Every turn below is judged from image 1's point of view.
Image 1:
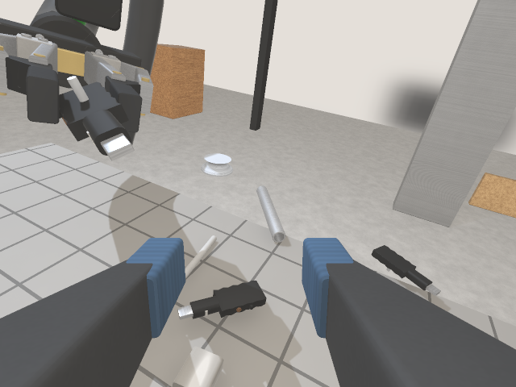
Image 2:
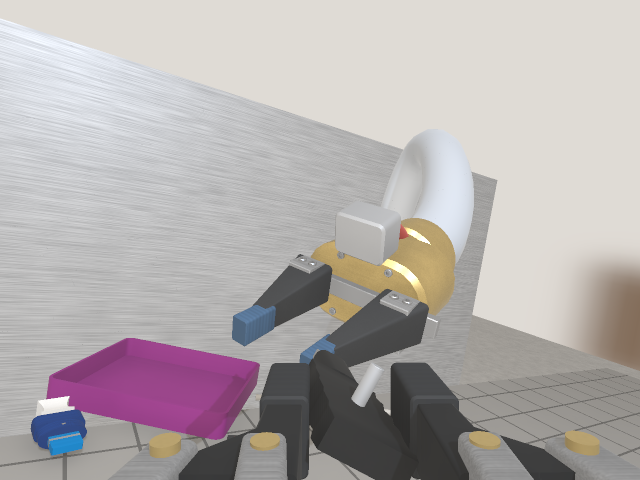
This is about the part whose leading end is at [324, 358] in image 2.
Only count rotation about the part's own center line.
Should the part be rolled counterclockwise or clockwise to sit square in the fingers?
Clockwise
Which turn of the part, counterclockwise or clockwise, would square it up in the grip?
Clockwise
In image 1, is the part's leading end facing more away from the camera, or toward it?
Toward
